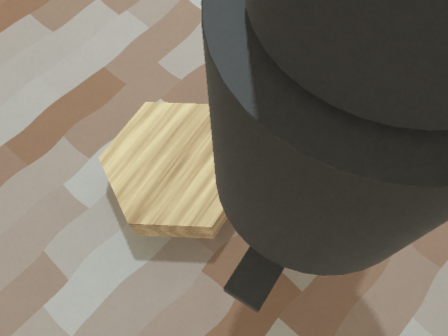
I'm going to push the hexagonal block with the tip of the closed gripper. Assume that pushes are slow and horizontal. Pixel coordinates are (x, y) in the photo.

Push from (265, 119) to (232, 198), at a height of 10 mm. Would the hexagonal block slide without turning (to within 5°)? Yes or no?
No
